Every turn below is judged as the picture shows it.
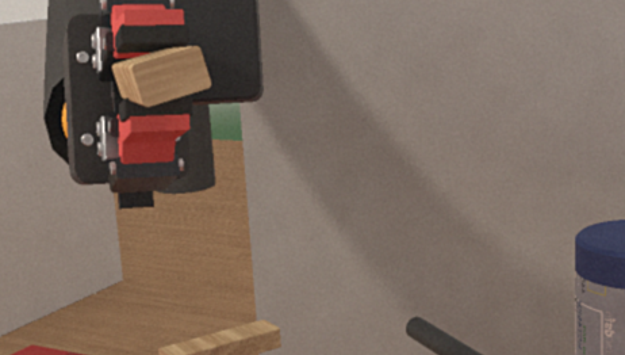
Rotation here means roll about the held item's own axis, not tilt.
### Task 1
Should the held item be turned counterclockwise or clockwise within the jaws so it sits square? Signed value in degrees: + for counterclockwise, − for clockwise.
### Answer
-16

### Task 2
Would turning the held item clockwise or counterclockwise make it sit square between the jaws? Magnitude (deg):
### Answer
clockwise, 16°
